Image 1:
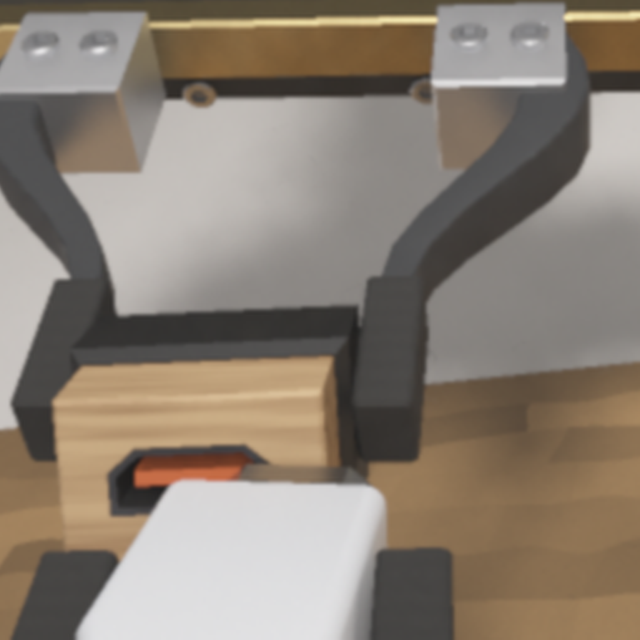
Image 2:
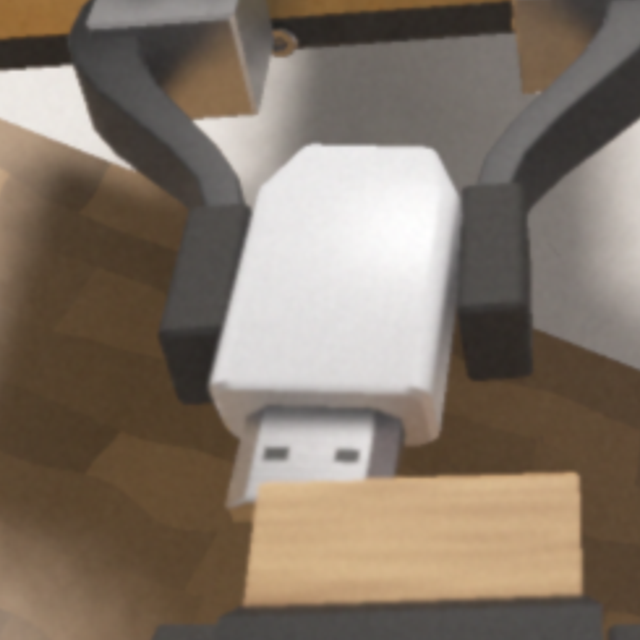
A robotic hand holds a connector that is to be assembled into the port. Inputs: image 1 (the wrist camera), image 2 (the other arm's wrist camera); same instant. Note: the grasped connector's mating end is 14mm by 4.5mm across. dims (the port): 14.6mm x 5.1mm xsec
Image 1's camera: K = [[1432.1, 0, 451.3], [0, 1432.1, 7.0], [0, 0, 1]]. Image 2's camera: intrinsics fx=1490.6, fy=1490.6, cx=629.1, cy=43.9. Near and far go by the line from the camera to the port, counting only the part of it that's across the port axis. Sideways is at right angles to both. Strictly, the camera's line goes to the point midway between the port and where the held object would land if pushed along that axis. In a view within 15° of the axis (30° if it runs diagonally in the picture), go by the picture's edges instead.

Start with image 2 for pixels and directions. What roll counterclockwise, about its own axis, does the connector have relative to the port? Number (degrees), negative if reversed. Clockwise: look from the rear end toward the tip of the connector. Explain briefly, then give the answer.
Across its tip, its midline runs from (225, 510) to (388, 516)
Matched to the port, that would run from (225, 509) to (389, 517)
So it's rolled about 2° clockwise
Answer: -2
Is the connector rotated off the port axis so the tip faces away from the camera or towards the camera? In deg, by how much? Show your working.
Tip at (307, 513)
30 mm back along its center line: (362, 225)
If it were straight, that would be at (335, 216)
The difference has a component of 6.3 px away from the camera
At about 5.5 px/mm, that's 6.3 / 5.5 = 1.1 mm
Its rear end leans asin(1.1 / 30) = 2° that way, so its tip points towards the camera
Answer: Towards, 2°
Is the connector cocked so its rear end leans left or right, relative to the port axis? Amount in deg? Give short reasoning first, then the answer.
Tip at (307, 513)
30 mm back along its center line: (362, 225)
If it were straight, that would be at (335, 216)
The difference has a component of 26.8 px right
At about 10.32 px/mm, that's 26.8 / 10.32 = 2.6 mm
Its rear end leans asin(2.6 / 30) = 5° that way, so its tip points left
Answer: Right, 5°
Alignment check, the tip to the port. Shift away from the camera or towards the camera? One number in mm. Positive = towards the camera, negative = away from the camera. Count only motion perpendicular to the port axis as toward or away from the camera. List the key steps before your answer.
Image 2: tip at (307, 513), port at (427, 515)
Image 1: tip at (299, 486), port at (191, 479)
Let g be the gap along the axis, d the offset away from image 2's camera, and s the offset to the right in image 2
s ≈ -10.1 mm
In image 2 it looks 0.1 mm out along the axis: 0.93 g - 0.37 d - 0.02 s = 0.1
In image 1 it looks -3.7 mm out along the axis: 0.44 g + 0.71 d + 0.55 s = -3.7
Solving: g = 0.7 mm, d = 2.2 mm
Answer: 2.2
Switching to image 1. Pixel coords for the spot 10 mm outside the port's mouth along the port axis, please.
(168, 527)
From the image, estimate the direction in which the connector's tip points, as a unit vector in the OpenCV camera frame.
[0.11, -0.14, 0.98]
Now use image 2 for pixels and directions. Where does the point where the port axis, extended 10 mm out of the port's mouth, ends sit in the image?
(432, 406)
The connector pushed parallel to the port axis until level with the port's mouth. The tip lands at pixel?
(306, 522)
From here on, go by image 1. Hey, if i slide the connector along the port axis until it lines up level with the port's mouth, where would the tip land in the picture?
(300, 483)
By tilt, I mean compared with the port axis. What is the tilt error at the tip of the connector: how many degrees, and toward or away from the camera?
5° toward the camera
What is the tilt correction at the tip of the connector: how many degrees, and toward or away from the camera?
5° away from the camera
